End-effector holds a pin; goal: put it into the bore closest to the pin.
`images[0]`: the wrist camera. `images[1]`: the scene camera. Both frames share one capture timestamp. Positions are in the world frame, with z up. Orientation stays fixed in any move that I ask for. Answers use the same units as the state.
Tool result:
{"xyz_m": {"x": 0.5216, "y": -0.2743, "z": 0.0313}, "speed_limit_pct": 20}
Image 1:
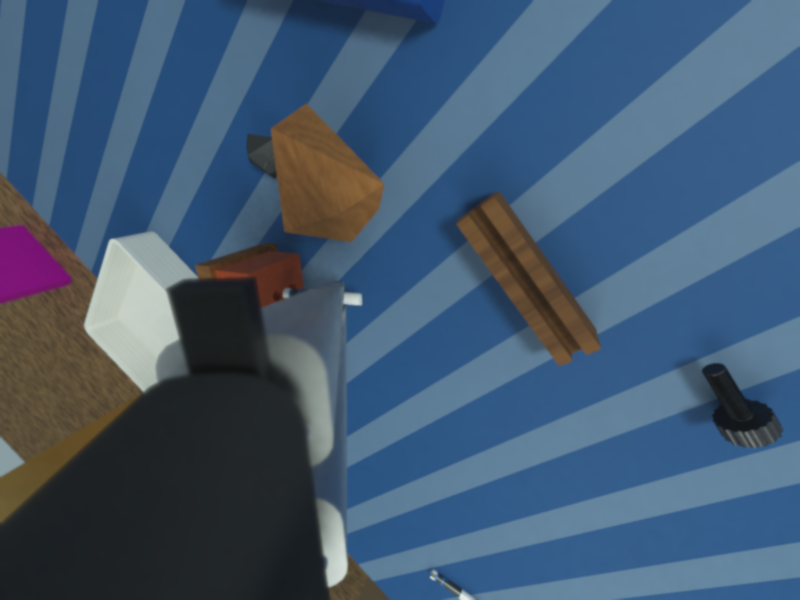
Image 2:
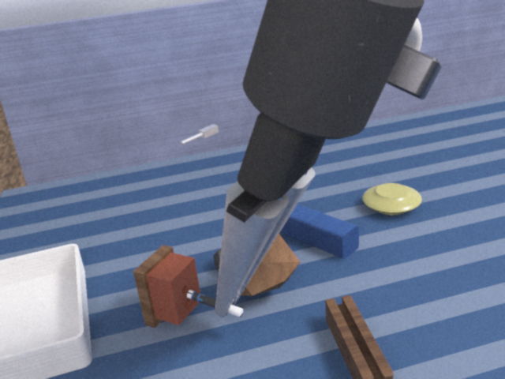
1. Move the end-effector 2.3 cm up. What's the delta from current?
{"x": 0.0000, "y": 0.0000, "z": 0.0230}
